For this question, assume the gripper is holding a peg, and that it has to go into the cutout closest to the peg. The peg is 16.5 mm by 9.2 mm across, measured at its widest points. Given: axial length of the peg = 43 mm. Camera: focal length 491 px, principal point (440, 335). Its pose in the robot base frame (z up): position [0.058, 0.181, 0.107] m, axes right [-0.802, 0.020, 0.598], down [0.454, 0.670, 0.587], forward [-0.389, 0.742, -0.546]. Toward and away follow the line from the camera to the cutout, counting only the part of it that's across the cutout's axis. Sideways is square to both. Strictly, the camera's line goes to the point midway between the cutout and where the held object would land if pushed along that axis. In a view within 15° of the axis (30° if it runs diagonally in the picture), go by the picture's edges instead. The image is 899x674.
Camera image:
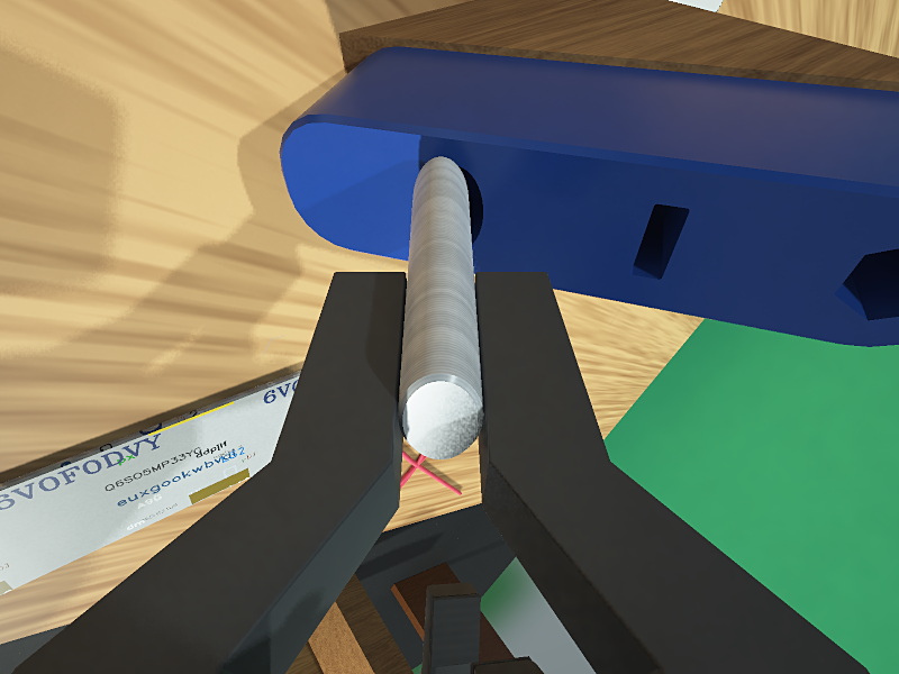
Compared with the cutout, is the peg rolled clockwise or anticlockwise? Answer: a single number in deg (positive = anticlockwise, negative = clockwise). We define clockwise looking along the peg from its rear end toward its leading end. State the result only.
-1
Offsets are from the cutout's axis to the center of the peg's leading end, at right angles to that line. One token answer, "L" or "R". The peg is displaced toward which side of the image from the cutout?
L
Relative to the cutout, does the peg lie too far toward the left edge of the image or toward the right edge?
It lies too far toward the left edge.
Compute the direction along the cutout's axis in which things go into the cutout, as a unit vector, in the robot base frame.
[-0.81, 0.00, -0.58]
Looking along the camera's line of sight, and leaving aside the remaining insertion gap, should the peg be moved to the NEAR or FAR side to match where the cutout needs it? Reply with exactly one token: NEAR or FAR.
FAR
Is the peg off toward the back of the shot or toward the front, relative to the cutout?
Toward the front
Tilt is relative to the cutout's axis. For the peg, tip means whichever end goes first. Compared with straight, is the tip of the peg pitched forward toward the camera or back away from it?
The tip is pitched back away from the camera.
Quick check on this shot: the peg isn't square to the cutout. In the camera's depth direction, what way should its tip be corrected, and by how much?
Toward the camera, 8°
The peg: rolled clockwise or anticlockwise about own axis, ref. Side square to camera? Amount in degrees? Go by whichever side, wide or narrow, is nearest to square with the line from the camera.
0°
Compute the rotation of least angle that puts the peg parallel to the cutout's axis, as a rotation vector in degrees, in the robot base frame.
[0, 18, 0]
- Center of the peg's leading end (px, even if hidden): (440, 201)
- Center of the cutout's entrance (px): (456, 210)
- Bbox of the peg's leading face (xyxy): [416, 159, 465, 239]
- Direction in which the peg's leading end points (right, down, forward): [0.00, -0.74, 0.67]
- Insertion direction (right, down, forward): [0.31, -0.71, 0.63]
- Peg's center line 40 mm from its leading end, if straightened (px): (333, 390)
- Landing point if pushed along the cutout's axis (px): (445, 192)
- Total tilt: 18°
